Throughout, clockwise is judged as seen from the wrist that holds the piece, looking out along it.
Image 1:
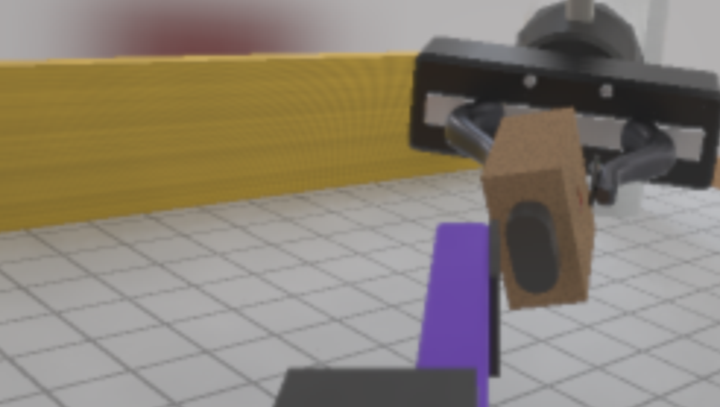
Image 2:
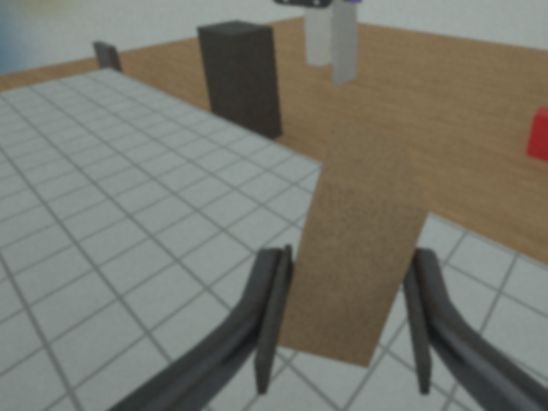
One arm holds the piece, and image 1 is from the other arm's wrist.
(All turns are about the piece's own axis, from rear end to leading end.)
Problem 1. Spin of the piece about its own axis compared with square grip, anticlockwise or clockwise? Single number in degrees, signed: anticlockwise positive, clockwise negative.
-17

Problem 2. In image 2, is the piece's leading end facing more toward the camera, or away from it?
away

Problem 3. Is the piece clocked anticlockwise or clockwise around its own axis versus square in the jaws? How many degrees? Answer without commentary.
clockwise, 17°
